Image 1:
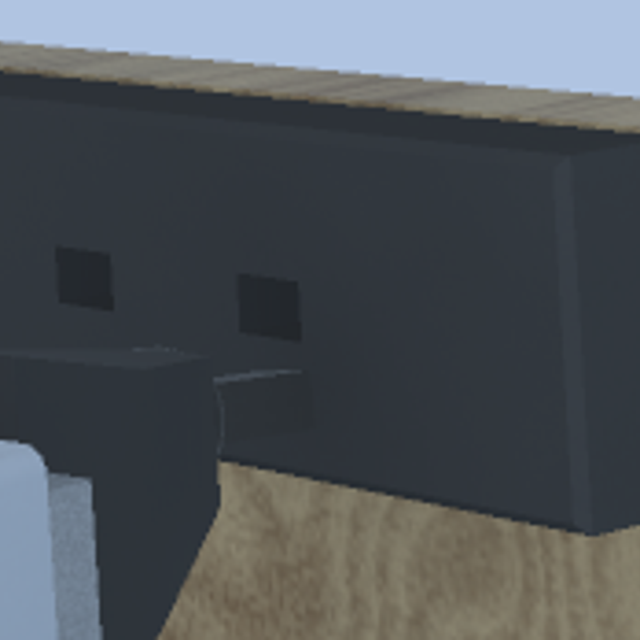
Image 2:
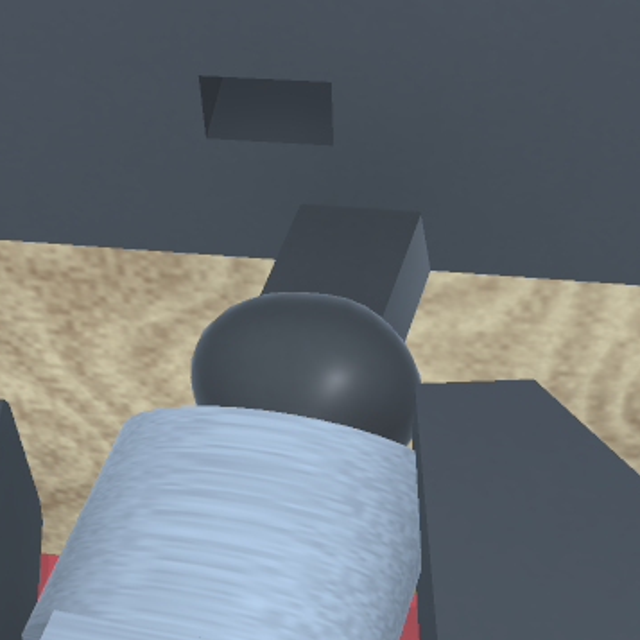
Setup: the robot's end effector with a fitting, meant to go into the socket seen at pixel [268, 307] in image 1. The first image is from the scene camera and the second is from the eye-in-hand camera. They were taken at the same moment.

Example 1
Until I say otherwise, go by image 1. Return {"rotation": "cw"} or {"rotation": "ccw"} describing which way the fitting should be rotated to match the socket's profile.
{"rotation": "cw"}

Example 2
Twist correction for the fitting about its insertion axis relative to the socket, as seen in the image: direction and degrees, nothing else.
clockwise 8°
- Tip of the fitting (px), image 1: (290, 399)
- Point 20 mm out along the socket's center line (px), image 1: (110, 338)
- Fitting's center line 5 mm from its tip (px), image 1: (246, 406)
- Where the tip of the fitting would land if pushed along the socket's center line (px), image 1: (323, 392)
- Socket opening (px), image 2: (266, 111)
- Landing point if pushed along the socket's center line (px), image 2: (373, 192)

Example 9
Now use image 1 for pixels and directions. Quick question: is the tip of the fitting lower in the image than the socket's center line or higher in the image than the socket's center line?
Lower

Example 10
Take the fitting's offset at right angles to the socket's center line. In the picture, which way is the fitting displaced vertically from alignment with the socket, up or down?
Down
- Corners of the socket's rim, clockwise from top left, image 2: (198, 75), (331, 82), (333, 145), (206, 138)
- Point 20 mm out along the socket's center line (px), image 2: (218, 317)

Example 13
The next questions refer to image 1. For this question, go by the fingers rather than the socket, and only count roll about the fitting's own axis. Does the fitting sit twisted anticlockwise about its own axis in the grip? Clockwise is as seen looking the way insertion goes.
Yes

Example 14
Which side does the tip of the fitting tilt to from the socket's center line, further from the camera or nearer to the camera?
Nearer

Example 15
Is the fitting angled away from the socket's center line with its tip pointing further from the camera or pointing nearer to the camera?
Nearer
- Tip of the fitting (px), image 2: (366, 234)

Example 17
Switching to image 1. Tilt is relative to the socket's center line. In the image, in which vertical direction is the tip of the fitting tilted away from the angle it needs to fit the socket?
Down

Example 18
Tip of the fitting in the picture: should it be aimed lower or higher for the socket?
higher
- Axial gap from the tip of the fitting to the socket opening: 4.3 mm
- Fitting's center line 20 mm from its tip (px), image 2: (284, 441)

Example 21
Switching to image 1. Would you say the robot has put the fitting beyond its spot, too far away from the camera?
No
